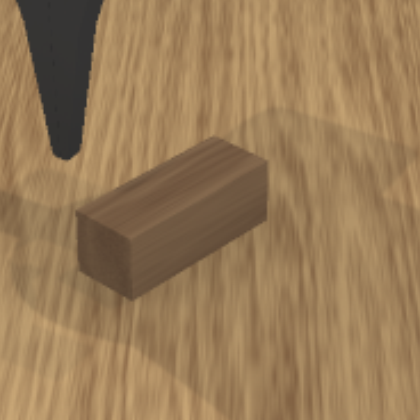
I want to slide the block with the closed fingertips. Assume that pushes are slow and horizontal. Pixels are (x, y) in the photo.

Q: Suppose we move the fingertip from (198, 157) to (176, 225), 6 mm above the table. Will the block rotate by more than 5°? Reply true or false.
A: true
